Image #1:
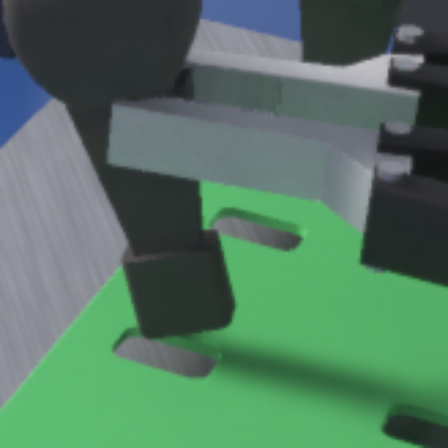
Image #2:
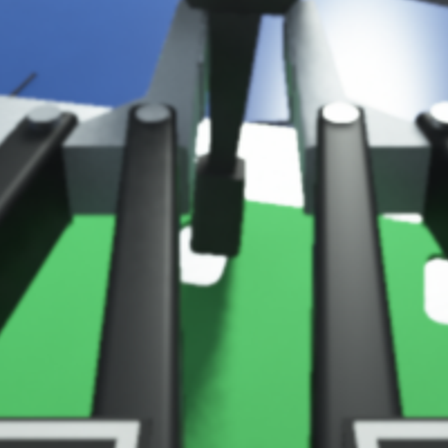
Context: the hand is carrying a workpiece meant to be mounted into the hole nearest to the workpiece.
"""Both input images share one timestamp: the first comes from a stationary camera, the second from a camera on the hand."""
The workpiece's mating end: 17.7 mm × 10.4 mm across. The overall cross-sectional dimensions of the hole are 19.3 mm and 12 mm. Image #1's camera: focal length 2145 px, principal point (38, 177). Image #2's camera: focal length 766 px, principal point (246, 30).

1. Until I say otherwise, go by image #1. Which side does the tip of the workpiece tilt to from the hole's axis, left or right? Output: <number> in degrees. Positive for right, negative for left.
19

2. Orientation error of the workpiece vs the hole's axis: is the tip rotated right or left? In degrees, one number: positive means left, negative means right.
-19

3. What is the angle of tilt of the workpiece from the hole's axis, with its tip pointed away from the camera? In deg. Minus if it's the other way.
-7

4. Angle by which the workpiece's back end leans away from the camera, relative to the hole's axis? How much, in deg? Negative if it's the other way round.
7

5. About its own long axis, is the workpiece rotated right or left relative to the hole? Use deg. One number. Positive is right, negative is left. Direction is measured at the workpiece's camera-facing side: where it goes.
12

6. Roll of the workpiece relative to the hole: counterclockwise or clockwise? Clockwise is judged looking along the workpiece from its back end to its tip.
Counterclockwise

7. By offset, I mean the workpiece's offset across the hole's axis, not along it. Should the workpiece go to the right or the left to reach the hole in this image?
The left

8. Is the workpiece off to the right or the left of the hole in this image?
The right

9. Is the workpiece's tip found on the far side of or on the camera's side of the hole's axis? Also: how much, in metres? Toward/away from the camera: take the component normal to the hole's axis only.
Far side, 0.0032 m

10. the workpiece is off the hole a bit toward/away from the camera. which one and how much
away, 3.2 mm

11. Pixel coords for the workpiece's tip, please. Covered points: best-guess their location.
(189, 323)

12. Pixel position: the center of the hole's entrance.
(166, 352)

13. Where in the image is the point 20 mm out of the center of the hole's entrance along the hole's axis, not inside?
(176, 260)

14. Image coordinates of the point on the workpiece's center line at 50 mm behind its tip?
(125, 73)

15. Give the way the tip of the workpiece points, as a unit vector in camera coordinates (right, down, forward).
[0.25, 0.91, 0.32]

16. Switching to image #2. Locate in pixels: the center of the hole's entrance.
(199, 249)

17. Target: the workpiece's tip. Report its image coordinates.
(214, 241)

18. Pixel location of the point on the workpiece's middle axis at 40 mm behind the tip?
(232, 46)

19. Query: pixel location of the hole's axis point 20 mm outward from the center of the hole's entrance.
(196, 170)

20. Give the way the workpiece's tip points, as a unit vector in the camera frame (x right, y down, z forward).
[-0.09, 0.99, 0.09]

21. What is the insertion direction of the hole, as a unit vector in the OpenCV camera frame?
[0.00, 0.91, 0.42]

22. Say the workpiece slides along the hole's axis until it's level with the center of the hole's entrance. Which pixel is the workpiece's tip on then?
(215, 260)

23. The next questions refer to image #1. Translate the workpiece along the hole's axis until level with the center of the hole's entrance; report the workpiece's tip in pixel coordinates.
(186, 345)

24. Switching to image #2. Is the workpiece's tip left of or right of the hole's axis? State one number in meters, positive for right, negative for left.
0.0033

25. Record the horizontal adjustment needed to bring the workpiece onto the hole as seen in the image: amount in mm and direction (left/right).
3.3 mm left
